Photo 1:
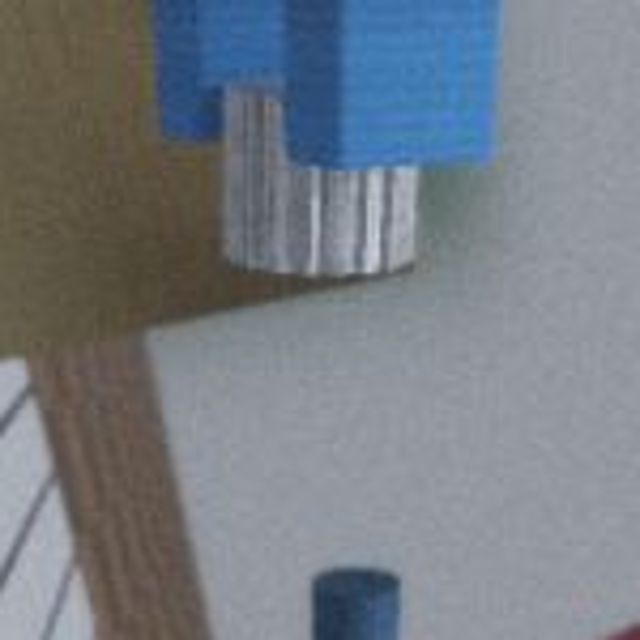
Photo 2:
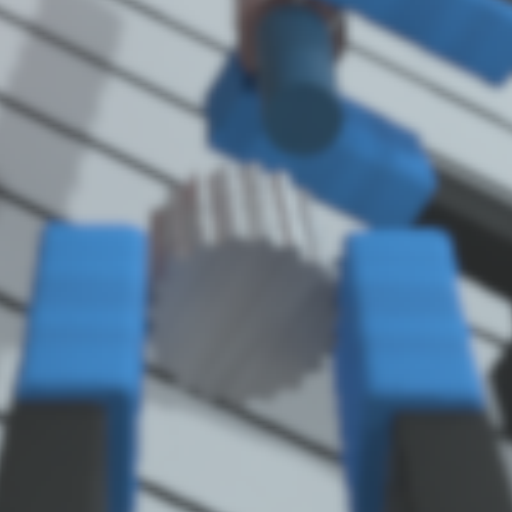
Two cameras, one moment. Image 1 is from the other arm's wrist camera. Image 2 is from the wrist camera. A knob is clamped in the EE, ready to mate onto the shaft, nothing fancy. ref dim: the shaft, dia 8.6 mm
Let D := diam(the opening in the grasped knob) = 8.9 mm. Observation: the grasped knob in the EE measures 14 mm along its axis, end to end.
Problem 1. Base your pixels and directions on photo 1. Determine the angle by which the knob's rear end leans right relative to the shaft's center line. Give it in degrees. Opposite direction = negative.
1

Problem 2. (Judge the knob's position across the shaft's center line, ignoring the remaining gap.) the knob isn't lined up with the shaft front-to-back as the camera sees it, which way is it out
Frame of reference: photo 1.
back, away from the camera

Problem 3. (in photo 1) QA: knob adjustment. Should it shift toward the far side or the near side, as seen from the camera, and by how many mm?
Near side, 7.0 mm

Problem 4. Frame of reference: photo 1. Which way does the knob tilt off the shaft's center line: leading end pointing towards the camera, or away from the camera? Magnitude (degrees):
away, 2°
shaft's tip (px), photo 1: [356, 581]
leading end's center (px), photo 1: [317, 255]
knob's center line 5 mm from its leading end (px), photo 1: [318, 196]
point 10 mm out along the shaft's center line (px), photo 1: [358, 478]
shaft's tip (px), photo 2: [303, 120]
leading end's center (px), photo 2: [233, 246]
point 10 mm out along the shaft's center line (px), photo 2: [309, 161]
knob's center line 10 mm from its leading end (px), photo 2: [240, 299]
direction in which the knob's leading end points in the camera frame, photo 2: [-0.03, -0.49, 0.87]
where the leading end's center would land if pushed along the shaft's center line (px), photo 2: [226, 119]
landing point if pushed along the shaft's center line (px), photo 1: [315, 557]
